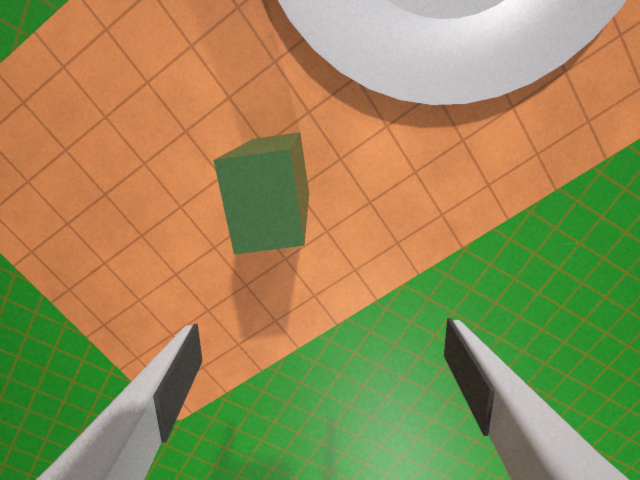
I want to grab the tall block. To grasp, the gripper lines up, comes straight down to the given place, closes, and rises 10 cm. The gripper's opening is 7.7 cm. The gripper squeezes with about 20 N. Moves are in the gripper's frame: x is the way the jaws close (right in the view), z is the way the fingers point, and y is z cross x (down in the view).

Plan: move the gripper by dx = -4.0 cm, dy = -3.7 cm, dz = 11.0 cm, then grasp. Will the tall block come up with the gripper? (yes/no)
yes
